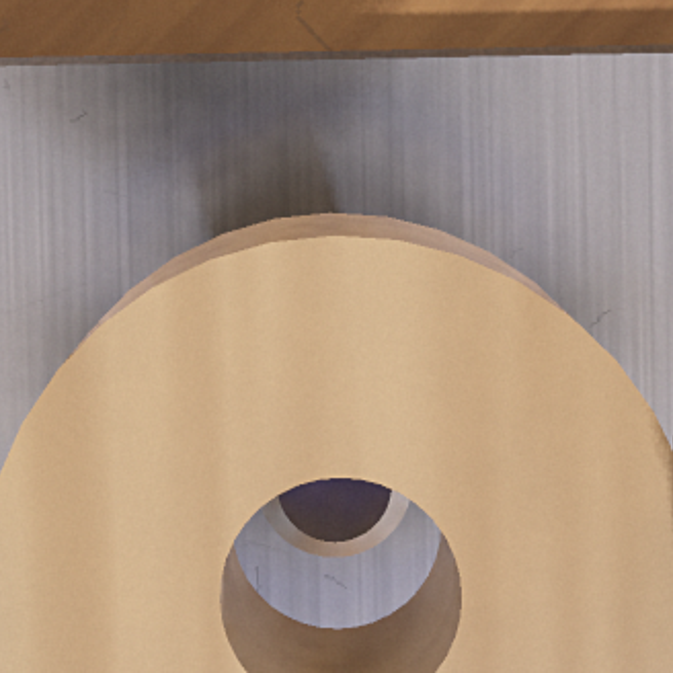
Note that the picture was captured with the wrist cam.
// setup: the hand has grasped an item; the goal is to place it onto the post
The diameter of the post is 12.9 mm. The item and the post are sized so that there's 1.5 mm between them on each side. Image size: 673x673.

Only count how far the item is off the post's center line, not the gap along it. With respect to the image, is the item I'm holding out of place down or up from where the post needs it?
down
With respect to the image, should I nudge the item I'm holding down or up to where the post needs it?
up
